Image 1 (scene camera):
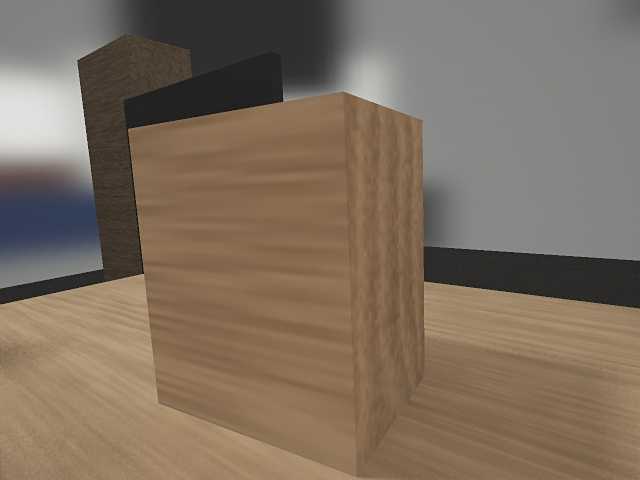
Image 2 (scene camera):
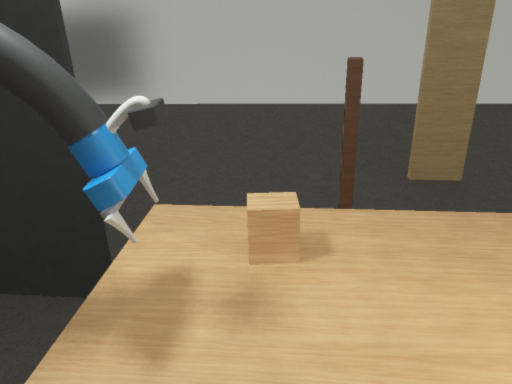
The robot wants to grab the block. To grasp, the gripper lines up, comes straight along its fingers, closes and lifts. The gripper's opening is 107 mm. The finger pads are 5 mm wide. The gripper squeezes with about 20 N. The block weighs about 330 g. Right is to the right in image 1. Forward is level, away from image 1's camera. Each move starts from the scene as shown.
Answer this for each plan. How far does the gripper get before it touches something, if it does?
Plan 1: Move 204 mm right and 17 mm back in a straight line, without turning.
All the way
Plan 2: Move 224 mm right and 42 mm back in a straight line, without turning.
All the way
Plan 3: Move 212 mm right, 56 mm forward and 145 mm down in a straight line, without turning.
About 223 mm
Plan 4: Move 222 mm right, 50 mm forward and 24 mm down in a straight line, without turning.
All the way
